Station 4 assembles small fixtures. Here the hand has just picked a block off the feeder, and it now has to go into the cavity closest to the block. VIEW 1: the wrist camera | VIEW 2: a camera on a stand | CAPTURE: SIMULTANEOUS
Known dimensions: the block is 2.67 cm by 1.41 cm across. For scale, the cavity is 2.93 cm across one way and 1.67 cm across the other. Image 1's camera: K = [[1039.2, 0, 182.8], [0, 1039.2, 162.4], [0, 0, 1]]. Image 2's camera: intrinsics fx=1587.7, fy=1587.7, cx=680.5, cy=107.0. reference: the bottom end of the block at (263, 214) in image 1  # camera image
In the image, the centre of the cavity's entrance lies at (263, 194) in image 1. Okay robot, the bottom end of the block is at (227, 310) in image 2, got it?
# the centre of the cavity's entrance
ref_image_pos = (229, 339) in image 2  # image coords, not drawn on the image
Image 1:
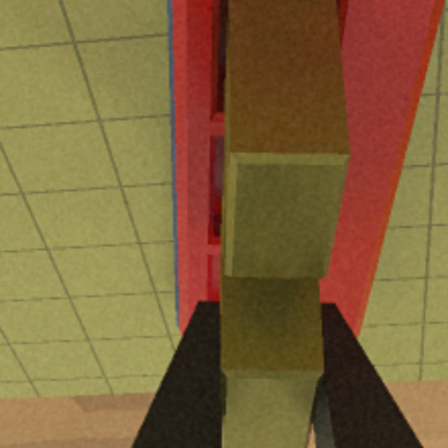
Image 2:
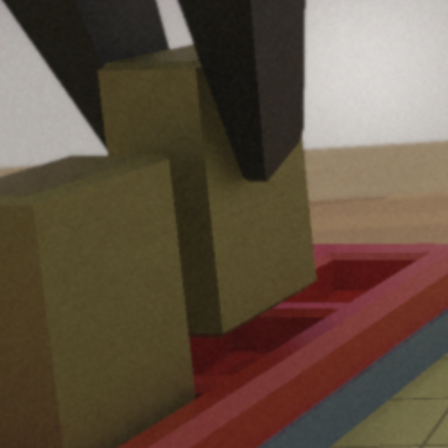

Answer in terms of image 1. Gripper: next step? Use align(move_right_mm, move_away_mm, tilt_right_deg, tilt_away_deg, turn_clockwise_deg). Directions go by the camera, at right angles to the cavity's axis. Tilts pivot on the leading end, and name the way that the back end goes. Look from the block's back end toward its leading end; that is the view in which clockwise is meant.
align(0.1, -0.1, 0, 0, 0)
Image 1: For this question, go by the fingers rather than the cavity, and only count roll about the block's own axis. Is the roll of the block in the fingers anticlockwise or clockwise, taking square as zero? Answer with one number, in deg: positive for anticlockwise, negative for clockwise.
0
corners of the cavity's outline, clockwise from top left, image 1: (216, 138), (320, 140), (305, 243), (213, 241)
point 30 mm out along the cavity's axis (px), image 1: (267, 352)
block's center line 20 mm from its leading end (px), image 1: (265, 318)
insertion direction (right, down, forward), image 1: [0.03, -0.78, 0.62]
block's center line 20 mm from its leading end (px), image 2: (212, 170)
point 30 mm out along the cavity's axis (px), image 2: (206, 128)
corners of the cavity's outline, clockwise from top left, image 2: (116, 371), (229, 310), (331, 310), (230, 373)
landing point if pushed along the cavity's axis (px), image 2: (230, 339)
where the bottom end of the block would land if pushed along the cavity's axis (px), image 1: (263, 194)
